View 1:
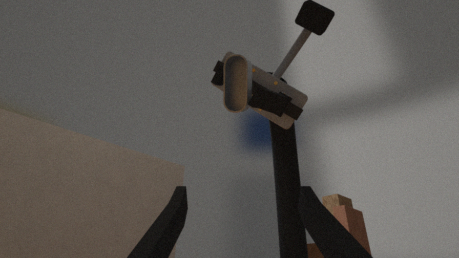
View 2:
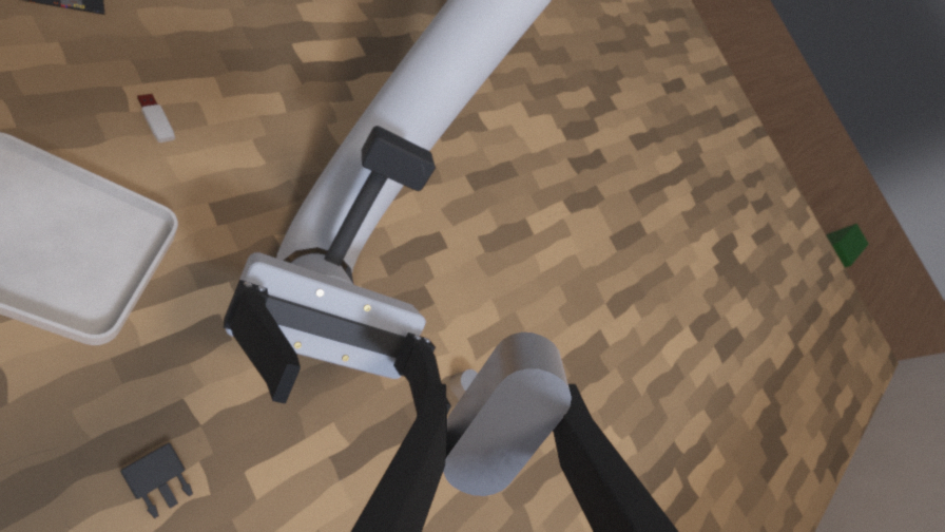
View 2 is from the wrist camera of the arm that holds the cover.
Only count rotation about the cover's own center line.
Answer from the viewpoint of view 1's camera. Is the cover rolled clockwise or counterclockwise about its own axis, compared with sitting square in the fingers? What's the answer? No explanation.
counterclockwise
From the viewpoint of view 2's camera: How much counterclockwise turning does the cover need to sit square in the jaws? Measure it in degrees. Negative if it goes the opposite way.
29
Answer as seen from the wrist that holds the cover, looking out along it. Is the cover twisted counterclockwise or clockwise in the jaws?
clockwise
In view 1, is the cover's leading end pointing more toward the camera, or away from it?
toward
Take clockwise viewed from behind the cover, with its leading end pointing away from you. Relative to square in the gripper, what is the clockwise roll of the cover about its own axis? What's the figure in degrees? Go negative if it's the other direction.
29
